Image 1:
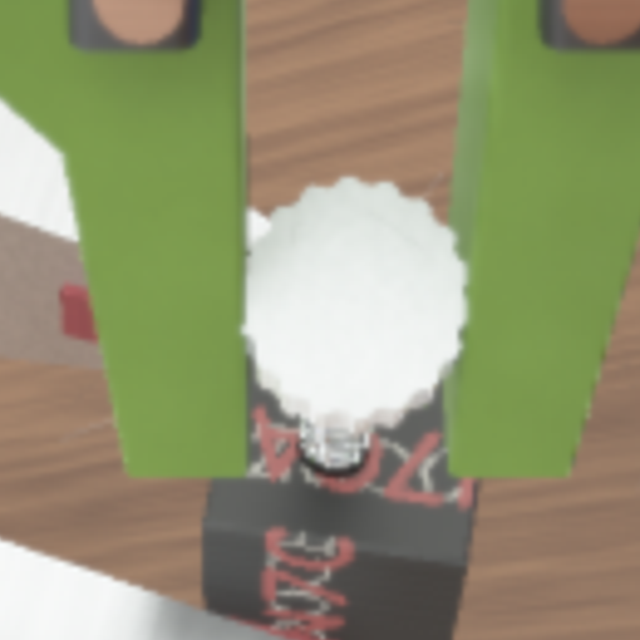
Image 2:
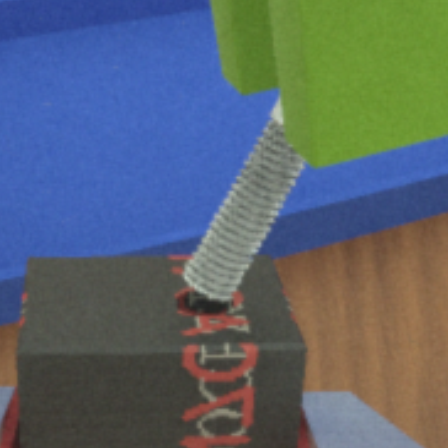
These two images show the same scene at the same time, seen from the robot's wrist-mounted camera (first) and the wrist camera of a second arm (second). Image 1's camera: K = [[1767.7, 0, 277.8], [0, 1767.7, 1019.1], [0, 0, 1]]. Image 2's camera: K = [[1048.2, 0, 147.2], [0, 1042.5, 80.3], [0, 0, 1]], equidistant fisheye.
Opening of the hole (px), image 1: [334, 446]
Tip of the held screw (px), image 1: [335, 432]
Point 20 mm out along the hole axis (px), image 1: [347, 273]
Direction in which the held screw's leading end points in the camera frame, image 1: [0.00, -0.11, 0.99]
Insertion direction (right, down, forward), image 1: [-0.02, 0.34, 0.94]
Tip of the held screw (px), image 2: [206, 286]
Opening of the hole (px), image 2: [204, 302]
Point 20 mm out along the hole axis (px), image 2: [210, 129]
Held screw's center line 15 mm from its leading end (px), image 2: [272, 167]
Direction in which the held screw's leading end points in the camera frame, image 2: [-0.45, 0.88, 0.17]
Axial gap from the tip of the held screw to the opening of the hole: 2.0 mm
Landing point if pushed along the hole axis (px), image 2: [205, 302]
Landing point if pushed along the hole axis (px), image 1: [334, 448]

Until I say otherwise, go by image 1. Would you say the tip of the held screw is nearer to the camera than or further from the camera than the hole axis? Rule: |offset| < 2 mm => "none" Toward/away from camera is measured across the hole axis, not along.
none

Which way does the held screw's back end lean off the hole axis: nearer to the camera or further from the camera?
Nearer

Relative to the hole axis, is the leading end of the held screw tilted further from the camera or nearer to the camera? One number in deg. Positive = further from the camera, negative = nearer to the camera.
26
